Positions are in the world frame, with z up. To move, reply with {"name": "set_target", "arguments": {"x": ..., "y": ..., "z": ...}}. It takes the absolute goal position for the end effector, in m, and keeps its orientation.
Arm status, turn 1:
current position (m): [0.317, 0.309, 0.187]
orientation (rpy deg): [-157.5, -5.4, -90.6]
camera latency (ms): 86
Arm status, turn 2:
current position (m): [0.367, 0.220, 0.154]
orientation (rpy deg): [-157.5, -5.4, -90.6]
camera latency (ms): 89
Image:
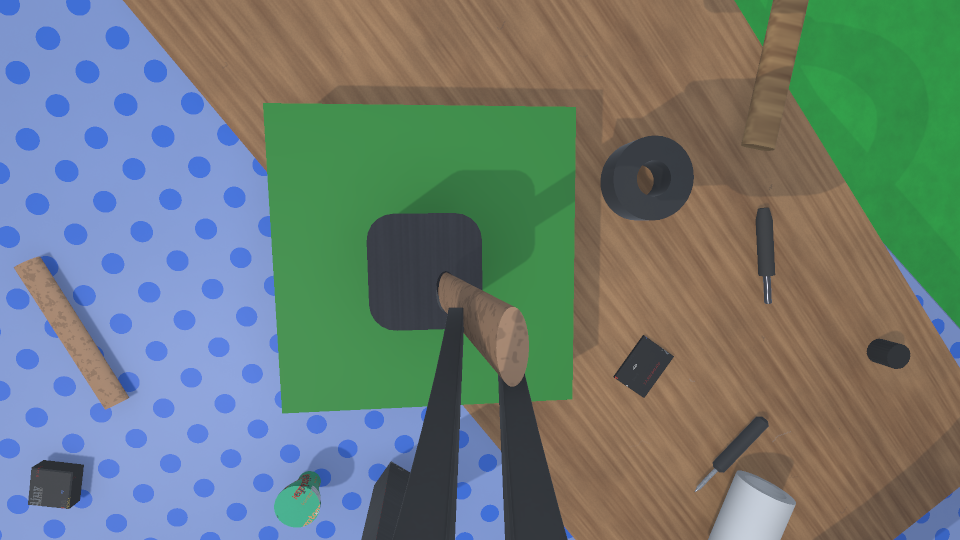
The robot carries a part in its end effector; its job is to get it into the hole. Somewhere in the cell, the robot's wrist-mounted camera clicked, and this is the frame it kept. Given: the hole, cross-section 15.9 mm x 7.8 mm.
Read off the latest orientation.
[-157.5, -5.4, -90.6]
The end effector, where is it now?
[0.367, 0.220, 0.154]
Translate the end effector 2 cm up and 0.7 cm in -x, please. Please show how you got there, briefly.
Now at [0.367, 0.220, 0.154]
Move by [-0.007, 0.000, 0.020]
x: 0.367 - 0.007 = 0.360
y: 0.220 + 0.000 = 0.220
z: 0.154 + 0.020 = 0.174
Answer: {"name": "set_target", "arguments": {"x": 0.360, "y": 0.220, "z": 0.174}}
